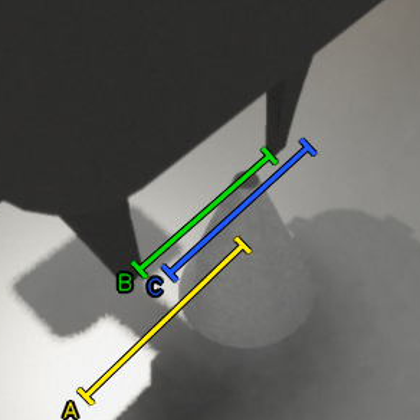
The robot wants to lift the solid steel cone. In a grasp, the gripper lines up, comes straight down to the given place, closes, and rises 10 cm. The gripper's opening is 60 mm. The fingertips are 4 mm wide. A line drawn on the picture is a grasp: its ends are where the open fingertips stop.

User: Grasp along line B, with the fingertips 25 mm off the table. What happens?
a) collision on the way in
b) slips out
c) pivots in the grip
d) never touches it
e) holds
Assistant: d
